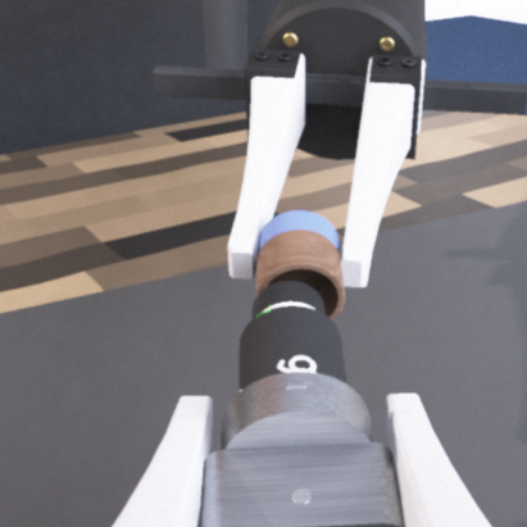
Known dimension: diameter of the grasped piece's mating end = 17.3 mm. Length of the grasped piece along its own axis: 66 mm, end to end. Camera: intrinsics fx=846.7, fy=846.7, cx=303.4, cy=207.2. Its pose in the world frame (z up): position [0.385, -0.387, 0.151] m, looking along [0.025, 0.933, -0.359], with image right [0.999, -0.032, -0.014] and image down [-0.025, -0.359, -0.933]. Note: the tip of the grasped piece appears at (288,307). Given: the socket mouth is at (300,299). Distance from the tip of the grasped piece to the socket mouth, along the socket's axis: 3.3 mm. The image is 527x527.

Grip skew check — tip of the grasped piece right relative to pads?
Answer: no

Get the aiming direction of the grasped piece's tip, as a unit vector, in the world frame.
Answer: [-0.02, 0.98, 0.20]

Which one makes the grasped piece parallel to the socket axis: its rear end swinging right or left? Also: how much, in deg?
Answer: left, 1°

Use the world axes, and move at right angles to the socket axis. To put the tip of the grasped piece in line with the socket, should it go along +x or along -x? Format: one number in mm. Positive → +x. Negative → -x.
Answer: 3

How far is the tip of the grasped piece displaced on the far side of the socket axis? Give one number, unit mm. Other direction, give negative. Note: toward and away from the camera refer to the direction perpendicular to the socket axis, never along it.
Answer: 0

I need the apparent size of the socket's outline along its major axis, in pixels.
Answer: 76 px

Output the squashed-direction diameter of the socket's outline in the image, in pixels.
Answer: 59 px

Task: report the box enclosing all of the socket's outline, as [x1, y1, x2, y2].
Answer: [262, 269, 338, 328]

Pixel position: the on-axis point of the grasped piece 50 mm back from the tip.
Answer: (299,475)

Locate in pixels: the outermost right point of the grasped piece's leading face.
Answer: (322,306)

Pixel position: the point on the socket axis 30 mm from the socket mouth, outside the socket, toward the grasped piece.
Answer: (304,388)

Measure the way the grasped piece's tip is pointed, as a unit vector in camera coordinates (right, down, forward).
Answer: [-0.06, -0.54, 0.84]

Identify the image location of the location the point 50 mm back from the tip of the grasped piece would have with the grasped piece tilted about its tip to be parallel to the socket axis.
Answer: (293,476)

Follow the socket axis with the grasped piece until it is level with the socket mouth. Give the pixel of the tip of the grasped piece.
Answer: (287,299)

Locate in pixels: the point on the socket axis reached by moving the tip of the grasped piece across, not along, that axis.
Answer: (301,308)
